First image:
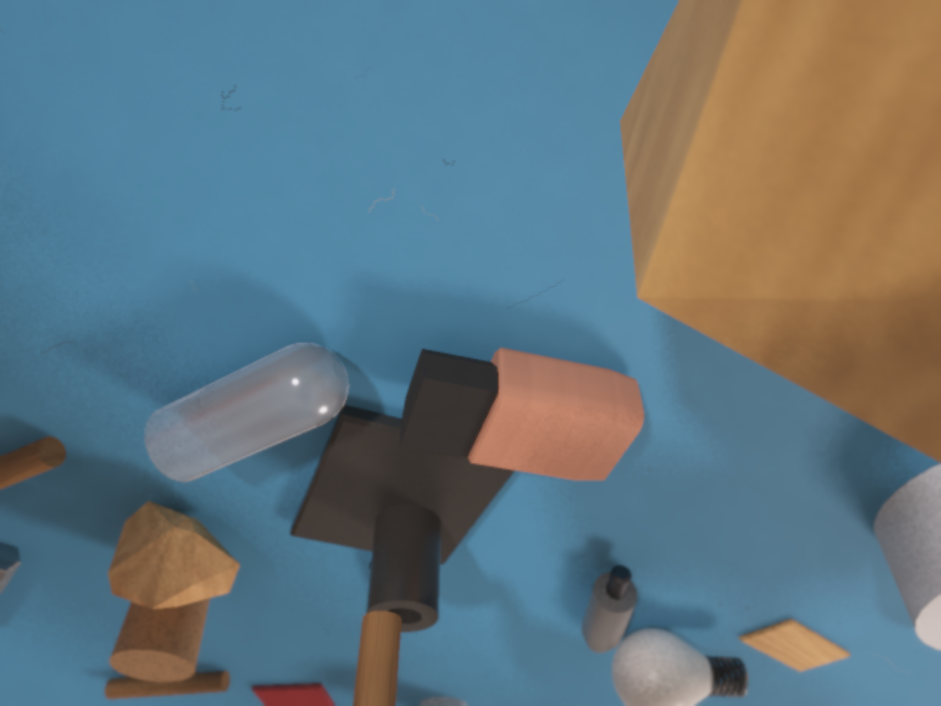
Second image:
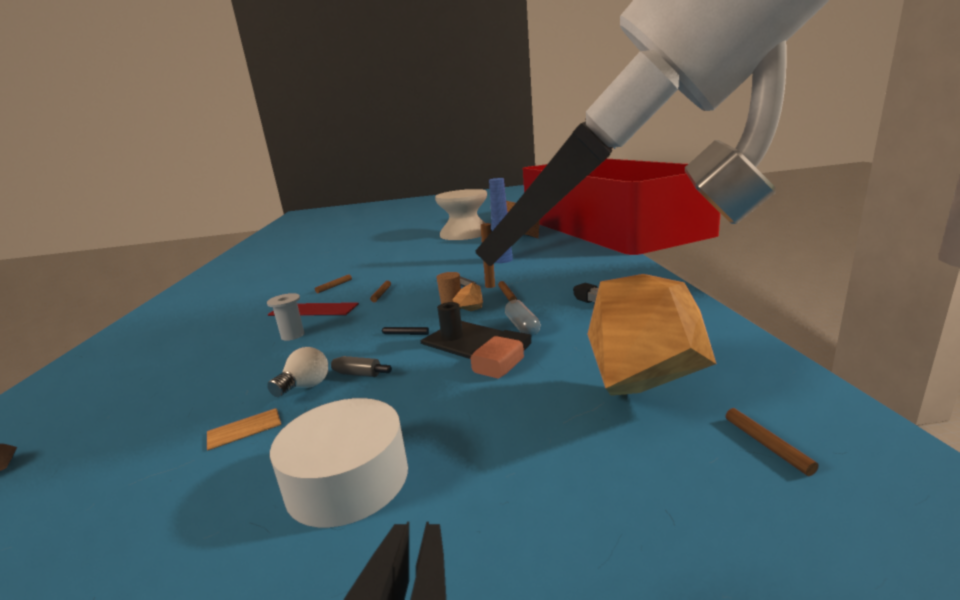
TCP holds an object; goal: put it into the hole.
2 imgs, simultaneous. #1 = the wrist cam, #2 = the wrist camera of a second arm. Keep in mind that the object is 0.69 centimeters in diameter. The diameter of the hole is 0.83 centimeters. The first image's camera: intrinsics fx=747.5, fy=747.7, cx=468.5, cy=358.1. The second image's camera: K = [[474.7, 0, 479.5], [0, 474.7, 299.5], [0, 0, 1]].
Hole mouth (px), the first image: [402, 617]
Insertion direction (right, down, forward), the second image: [0.10, 0.93, 0.36]
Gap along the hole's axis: 15.5 mm
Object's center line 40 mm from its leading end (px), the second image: [486, 229]

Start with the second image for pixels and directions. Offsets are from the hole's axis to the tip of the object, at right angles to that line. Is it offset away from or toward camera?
Toward

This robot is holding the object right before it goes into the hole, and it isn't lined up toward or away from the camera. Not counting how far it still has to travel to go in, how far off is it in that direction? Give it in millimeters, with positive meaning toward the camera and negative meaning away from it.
+11.3 mm
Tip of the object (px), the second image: [490, 286]
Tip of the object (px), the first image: [382, 619]
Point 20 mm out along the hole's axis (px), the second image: [444, 279]
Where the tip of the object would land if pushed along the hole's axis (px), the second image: [492, 307]
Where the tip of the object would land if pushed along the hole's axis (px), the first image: [388, 541]
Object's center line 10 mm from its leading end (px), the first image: [376, 677]
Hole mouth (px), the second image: [448, 306]
